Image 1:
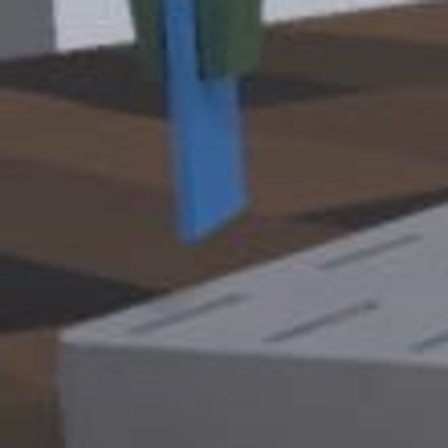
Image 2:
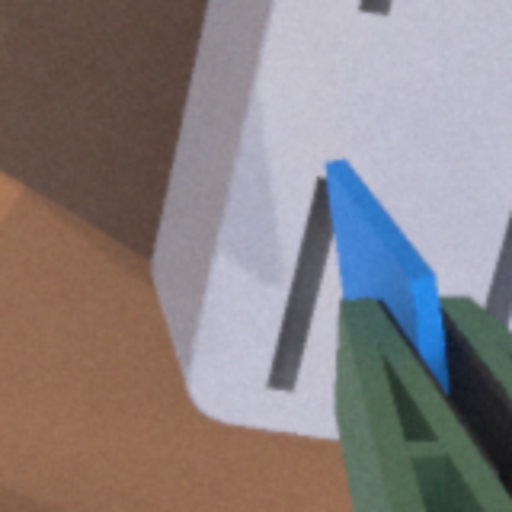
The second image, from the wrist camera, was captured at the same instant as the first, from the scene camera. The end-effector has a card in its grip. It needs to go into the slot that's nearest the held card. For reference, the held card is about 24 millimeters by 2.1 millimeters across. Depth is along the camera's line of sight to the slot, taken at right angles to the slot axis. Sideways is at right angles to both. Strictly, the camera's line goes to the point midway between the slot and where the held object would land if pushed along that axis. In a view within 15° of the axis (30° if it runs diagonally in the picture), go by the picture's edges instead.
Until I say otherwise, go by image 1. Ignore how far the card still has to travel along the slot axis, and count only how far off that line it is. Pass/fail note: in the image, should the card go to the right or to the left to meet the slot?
To the left

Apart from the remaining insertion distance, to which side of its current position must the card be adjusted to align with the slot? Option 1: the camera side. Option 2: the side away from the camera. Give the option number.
1

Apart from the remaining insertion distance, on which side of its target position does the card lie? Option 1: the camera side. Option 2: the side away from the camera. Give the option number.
2
